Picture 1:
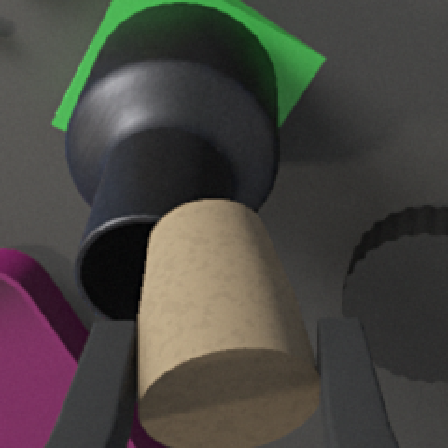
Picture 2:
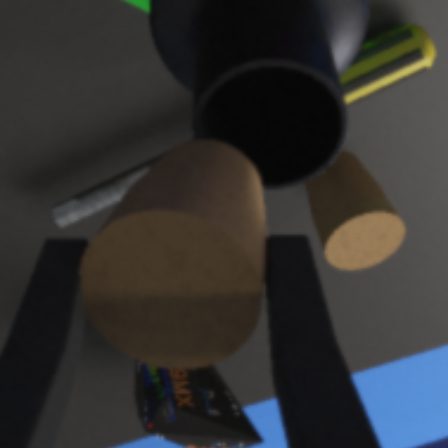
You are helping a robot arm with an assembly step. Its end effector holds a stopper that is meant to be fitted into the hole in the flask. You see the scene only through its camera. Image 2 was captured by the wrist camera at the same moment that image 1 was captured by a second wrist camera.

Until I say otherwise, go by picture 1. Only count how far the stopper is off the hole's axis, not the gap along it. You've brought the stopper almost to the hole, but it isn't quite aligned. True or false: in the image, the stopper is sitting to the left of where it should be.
False

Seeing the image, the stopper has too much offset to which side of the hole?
The right

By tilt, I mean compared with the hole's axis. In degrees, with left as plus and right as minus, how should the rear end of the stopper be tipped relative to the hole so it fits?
+10.6°

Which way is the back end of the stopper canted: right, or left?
It's canted right.

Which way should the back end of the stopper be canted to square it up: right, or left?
It should be canted left.

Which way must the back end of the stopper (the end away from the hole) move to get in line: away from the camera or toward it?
Toward it

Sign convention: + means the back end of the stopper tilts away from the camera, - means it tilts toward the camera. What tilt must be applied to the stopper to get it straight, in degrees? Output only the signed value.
-9.2

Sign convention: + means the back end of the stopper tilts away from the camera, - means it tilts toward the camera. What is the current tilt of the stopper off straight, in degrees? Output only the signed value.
+9.2

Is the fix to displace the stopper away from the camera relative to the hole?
Yes

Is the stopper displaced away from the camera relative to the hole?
No

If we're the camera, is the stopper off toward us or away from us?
toward us
